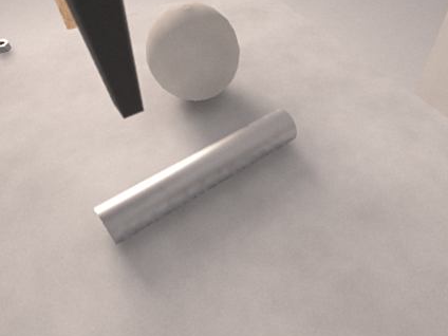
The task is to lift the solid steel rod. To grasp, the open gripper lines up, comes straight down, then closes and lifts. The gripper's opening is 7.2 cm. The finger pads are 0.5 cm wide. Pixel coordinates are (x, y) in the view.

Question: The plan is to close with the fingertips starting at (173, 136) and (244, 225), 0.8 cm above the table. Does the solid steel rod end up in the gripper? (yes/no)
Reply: yes
